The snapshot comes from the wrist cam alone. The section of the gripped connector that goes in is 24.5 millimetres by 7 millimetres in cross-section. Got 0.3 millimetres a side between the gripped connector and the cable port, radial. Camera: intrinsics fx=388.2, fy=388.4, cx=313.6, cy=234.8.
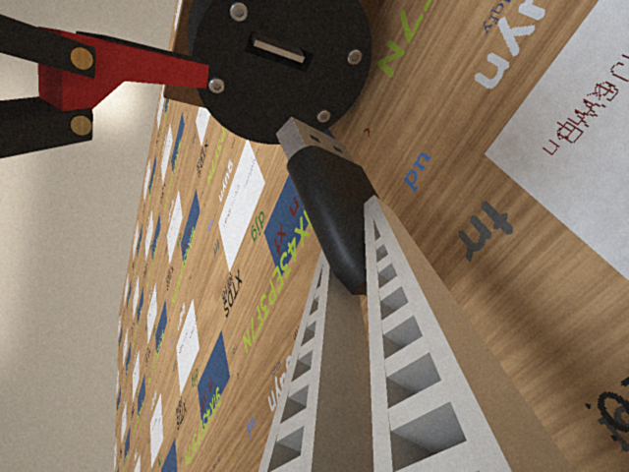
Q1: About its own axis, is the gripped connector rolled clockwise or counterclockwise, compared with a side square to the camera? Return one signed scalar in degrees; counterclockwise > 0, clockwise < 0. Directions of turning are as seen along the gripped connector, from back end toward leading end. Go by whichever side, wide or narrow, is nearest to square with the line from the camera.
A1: +26
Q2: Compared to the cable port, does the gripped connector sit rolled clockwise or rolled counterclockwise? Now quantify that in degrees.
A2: clockwise, 17°
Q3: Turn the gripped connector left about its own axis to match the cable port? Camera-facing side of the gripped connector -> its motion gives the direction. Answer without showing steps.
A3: yes
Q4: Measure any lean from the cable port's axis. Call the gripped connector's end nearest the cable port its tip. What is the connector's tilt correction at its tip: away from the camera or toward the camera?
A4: The tip needs 11° away from the camera.
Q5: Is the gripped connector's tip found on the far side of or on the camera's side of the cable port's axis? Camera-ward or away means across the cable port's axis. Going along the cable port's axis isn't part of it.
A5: far side
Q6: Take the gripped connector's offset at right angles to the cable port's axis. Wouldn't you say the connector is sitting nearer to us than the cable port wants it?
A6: No
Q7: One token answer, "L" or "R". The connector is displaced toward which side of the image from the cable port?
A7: L
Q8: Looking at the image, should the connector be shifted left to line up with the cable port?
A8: No
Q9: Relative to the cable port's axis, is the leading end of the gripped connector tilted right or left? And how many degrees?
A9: left, 2°
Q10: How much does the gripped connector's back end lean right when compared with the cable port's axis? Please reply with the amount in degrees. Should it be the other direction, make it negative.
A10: +2
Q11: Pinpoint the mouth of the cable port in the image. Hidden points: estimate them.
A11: (280, 52)
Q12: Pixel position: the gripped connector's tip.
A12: (311, 138)
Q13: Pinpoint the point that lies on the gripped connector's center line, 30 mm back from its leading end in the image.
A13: (351, 218)
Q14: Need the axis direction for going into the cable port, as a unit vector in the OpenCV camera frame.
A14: [-0.26, -0.75, 0.61]
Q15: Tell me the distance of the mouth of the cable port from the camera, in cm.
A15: 15.8 cm
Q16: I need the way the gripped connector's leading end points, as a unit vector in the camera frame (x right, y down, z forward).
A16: [-0.36, -0.82, 0.45]
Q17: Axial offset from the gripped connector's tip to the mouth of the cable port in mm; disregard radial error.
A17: 46.3 mm
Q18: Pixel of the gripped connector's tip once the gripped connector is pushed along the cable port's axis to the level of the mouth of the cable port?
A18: (279, 64)
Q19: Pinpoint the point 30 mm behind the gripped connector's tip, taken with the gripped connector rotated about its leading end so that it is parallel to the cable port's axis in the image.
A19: (342, 209)
